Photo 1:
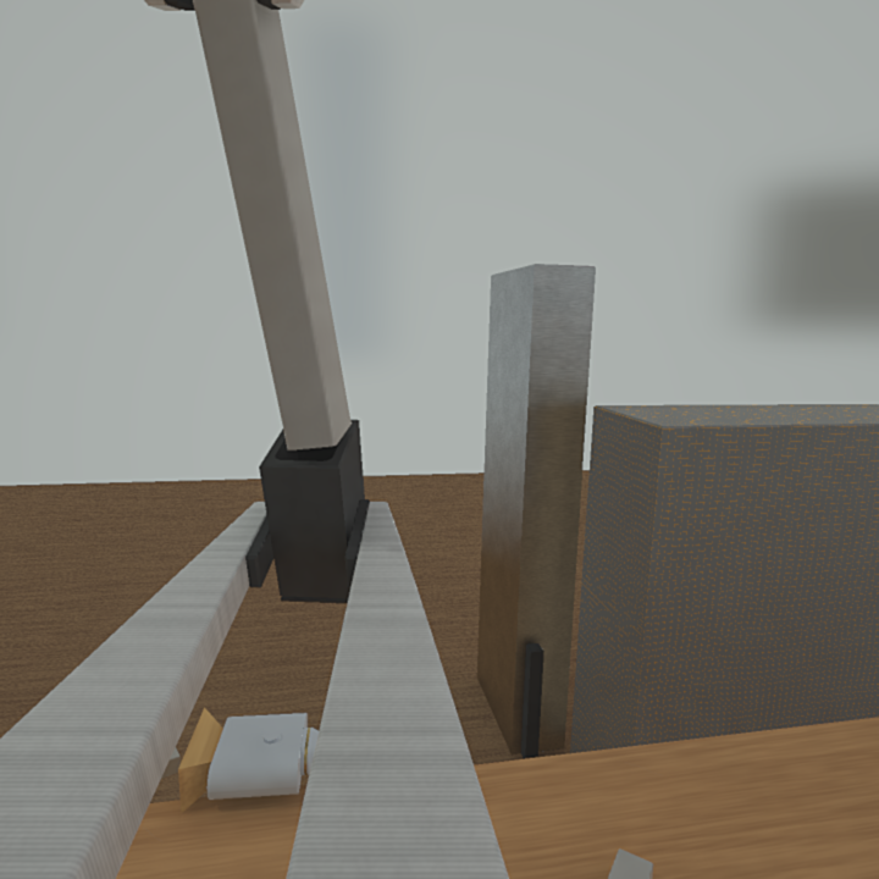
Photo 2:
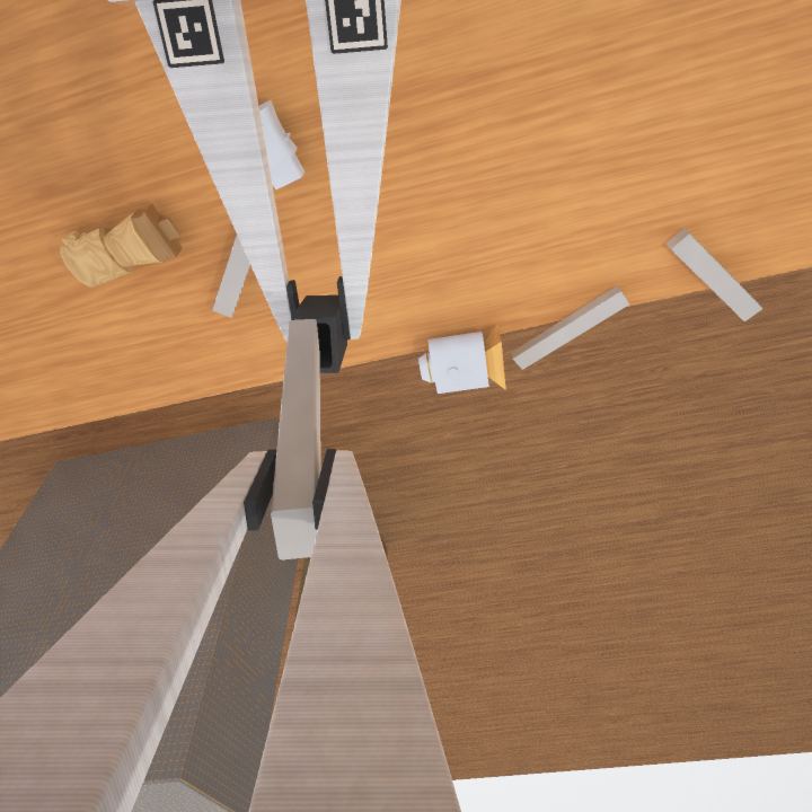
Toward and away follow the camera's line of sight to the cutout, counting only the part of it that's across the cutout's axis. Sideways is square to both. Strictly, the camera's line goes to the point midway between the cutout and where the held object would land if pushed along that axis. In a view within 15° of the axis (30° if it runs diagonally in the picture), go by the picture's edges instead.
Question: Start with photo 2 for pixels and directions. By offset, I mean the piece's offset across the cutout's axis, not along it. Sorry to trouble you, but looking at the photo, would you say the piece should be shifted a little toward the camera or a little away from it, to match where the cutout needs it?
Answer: away
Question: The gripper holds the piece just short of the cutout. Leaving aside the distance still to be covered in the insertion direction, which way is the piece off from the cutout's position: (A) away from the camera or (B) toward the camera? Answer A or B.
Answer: B
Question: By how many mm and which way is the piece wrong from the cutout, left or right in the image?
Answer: 4.3 mm left
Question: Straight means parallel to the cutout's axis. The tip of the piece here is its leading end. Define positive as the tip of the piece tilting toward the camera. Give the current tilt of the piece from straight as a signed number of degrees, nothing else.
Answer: 5
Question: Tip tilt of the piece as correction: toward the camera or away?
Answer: As correction, the tip should be tilted 5° away from the camera.
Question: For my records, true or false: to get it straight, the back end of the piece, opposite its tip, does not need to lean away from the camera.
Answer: True
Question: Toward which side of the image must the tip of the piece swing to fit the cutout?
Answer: Right
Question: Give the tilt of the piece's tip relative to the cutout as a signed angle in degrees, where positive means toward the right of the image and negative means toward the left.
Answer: -11°
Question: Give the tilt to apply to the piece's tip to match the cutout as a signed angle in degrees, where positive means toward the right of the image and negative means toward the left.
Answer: +11°
